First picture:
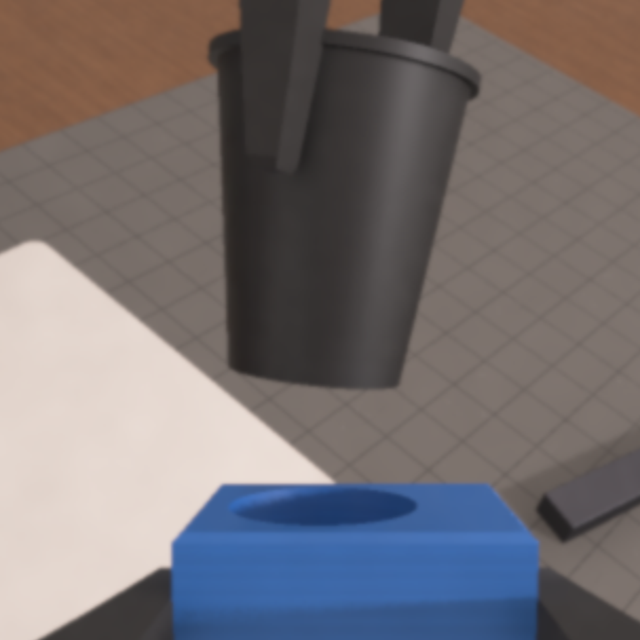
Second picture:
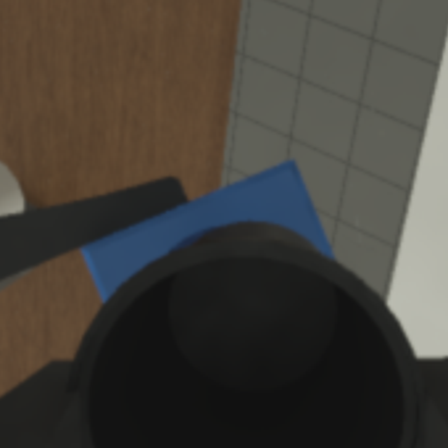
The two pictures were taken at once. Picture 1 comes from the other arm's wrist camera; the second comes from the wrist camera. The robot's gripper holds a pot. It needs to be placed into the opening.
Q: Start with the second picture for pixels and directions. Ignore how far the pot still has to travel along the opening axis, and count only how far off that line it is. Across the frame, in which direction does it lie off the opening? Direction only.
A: right
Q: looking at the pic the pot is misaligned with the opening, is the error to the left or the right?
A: to the right
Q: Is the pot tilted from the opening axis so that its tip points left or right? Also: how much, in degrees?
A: right, 1°
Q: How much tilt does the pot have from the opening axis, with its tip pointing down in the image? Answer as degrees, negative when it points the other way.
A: -7
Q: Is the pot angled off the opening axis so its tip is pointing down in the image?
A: no
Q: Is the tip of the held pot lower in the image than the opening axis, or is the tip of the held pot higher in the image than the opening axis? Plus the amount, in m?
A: higher, 0.0036 m
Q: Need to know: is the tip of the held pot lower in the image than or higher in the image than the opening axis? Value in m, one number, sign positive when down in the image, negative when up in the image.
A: -0.0036
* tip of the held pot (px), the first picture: (314, 374)
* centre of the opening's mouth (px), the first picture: (323, 504)
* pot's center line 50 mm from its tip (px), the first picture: (344, 78)
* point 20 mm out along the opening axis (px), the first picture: (322, 392)
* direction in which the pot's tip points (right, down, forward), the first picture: [-0.11, 0.97, 0.22]
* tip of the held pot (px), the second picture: (252, 308)
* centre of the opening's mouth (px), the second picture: (230, 311)
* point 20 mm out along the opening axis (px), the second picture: (229, 326)
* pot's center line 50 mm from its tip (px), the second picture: (245, 411)
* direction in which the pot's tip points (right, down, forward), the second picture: [0.04, -0.18, 0.98]
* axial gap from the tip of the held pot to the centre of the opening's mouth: 0.0228 m
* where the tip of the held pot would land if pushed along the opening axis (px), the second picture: (252, 292)
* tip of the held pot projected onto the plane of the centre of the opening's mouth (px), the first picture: (315, 498)
